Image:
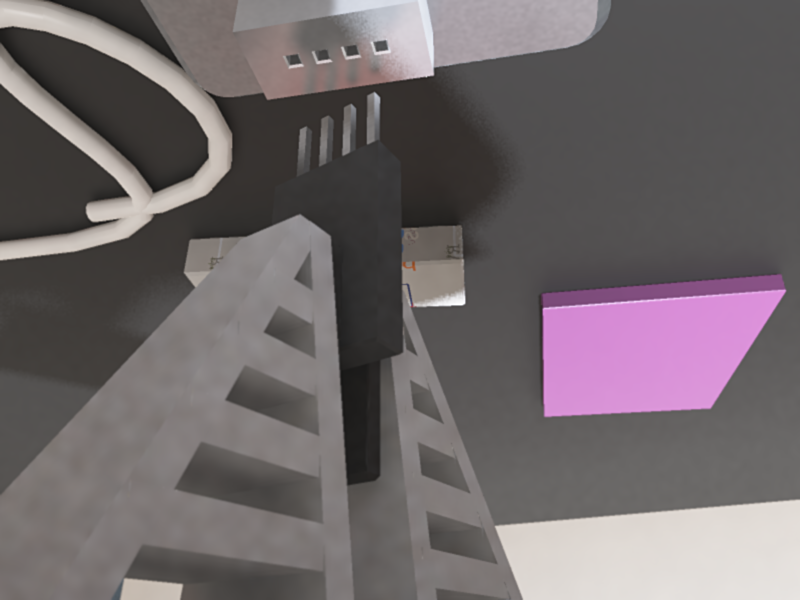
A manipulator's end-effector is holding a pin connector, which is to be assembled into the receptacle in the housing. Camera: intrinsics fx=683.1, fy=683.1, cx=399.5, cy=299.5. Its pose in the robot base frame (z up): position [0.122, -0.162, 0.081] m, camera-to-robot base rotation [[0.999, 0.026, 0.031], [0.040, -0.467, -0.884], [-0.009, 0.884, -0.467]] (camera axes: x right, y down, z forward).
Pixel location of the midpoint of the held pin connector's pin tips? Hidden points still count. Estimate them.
(338, 114)
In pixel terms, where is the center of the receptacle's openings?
(336, 54)
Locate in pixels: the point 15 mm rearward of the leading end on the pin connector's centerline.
(334, 213)
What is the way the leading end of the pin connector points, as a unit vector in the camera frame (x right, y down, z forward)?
[-0.01, -0.88, 0.47]
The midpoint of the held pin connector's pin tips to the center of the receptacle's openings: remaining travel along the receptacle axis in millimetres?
2.3 mm
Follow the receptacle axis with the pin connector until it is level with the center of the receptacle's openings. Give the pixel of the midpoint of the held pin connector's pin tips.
(339, 99)
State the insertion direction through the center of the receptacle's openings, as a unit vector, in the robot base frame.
[0.00, 0.00, -1.00]
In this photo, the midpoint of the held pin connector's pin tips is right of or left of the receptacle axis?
Right
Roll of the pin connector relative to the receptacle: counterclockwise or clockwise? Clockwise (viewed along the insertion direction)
Counterclockwise
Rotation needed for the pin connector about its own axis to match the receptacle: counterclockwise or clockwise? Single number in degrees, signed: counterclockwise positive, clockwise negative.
-22
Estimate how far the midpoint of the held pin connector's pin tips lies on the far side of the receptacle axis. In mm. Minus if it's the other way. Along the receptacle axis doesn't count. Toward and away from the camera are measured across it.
7.2
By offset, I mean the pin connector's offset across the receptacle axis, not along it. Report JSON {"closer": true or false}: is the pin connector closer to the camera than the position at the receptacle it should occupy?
{"closer": false}
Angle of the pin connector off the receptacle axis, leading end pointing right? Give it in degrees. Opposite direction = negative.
-1
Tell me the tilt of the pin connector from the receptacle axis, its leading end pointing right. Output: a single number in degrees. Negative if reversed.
-1
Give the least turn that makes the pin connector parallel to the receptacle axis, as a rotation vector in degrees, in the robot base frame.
[0, -1, 0]
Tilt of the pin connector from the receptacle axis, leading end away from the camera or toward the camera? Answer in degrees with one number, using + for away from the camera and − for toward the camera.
0
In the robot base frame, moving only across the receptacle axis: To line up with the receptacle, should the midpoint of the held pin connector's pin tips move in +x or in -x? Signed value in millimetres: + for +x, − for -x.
-0.1
